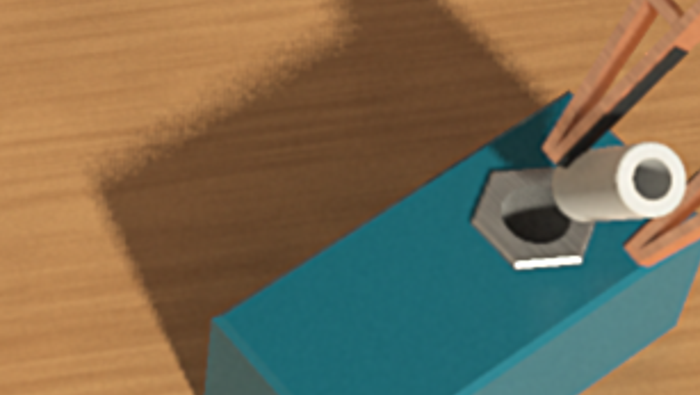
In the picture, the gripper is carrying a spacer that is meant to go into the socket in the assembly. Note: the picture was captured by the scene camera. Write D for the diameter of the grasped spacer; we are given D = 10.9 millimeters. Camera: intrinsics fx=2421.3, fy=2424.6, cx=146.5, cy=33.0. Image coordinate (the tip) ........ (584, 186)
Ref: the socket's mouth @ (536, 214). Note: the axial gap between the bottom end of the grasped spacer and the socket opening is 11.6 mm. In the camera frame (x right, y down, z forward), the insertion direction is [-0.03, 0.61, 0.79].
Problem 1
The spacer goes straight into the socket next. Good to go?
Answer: No. Swing the spacer's tail end 22° left and 26° to the far side, pivoting on its tip. Shift the spacer 6.0 mm left. Then slide it straight in.
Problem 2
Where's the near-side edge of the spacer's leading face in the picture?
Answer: (569, 216)
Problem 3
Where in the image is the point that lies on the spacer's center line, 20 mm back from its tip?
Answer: (640, 180)
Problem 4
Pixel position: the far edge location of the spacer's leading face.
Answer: (599, 155)
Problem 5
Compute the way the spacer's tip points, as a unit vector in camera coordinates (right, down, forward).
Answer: [-0.24, 0.10, 0.97]
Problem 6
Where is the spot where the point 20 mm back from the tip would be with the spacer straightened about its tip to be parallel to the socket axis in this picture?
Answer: (607, 110)
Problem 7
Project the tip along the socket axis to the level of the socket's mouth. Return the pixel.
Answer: (572, 227)
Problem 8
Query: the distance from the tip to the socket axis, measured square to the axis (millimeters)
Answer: 6.0 mm
